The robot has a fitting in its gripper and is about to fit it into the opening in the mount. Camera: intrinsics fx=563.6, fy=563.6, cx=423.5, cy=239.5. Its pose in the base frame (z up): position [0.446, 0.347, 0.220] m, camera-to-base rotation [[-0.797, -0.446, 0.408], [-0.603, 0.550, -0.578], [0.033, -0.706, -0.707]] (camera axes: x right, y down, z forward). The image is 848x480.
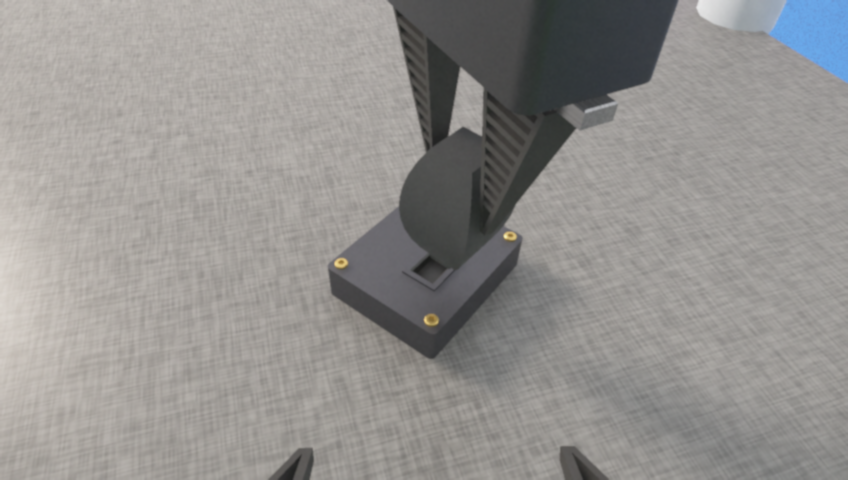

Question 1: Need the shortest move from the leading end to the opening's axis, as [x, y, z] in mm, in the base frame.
[10.6, -2.6, 0.0]

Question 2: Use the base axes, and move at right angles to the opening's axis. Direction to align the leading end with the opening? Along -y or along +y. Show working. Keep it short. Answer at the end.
Move right ≈ -7.5 mm, along [-0.84, -0.54, 0.00]
Move to the far side ≈ 7.8 mm, along [0.54, -0.84, 0.00]
y: -7.5 × -0.54 + 7.8 × -0.84 = -2.5 mm
Answer: -y

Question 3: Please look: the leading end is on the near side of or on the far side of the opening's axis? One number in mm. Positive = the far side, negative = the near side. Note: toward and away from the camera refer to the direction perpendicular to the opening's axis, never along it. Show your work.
Leading end at [450, 255], opening at [432, 265]
Gap along the axis ≈ 16.3 mm
Pushed straight in, it lands at [447, 279]
Its miss has a component of 12.4 px to the near side
Scale that way ≈ 1.58 px/mm
Offset = 12.4 / 1.58 = 7.8 mm
Answer: -7.8

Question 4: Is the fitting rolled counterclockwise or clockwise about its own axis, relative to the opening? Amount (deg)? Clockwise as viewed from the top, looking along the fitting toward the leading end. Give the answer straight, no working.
clockwise, 3°

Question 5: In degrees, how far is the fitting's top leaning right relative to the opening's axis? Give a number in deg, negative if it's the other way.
2

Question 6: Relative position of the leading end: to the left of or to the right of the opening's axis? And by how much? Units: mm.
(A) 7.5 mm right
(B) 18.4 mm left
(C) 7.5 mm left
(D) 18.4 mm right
A

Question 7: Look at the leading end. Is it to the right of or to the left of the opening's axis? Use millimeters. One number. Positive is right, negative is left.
7.5

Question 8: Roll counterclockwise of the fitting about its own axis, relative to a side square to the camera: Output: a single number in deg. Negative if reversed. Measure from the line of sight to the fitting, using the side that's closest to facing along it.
-31

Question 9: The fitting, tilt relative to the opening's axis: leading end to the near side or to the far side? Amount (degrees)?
far side, 1°

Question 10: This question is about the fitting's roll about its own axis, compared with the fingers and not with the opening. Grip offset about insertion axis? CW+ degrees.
-23°

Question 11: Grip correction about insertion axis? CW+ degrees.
+23°

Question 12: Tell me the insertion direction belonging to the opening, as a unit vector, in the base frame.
[0.00, 0.00, -1.00]
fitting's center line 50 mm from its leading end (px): [464, 168]
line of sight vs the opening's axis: 42°
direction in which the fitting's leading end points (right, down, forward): [-0.07, 0.68, 0.72]
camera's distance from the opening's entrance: 26.9 cm
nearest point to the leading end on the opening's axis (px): [434, 241]
